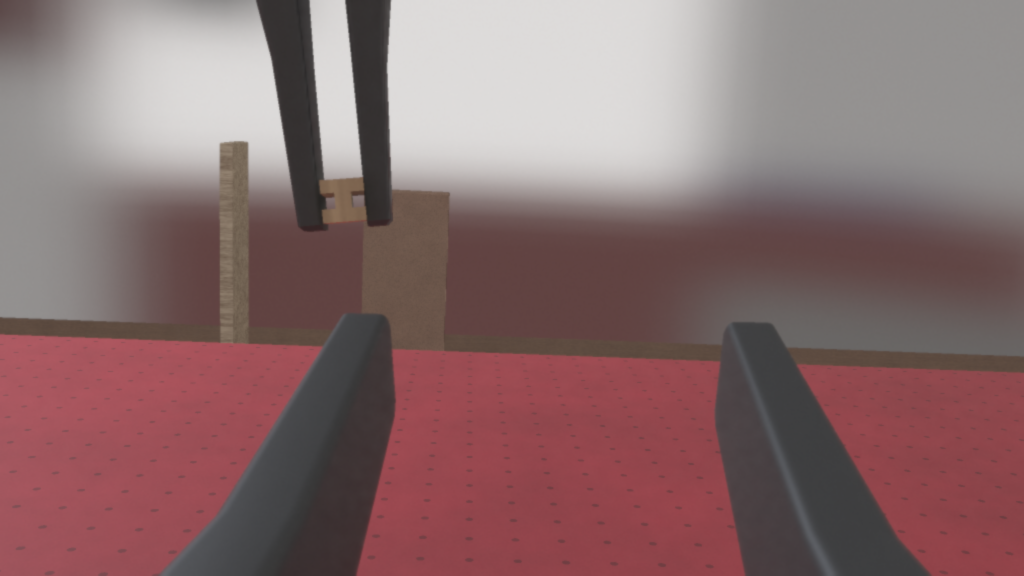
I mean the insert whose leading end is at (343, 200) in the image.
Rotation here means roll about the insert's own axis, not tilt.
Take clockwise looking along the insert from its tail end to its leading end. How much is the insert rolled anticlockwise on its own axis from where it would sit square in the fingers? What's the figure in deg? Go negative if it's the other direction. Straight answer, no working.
0

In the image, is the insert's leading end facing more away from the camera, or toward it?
toward
